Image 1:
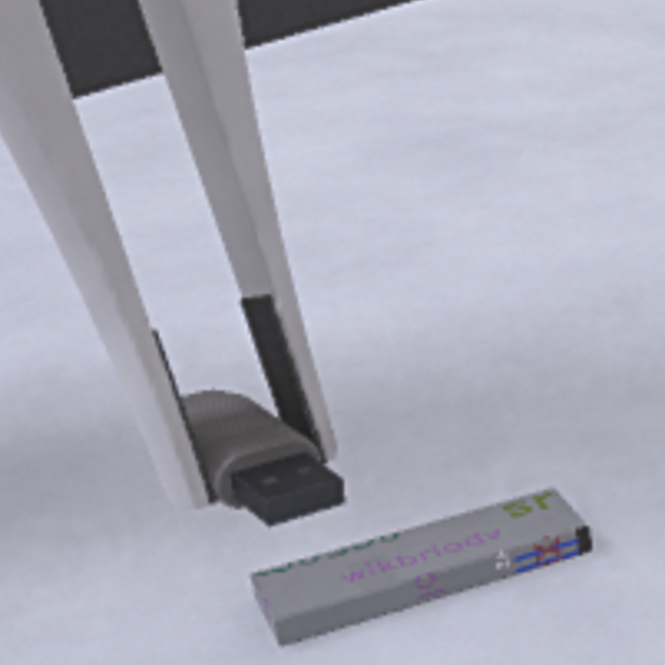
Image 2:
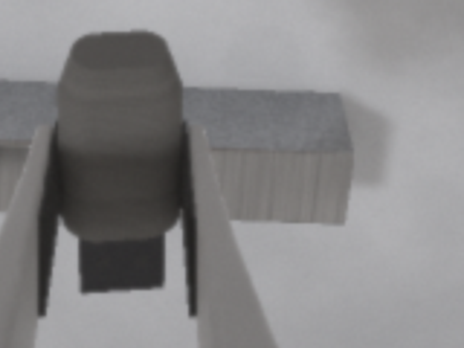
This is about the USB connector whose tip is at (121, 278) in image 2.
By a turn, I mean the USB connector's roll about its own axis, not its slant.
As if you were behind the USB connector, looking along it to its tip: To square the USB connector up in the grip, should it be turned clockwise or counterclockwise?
clockwise
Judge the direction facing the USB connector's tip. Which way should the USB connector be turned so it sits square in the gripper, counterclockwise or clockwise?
counterclockwise
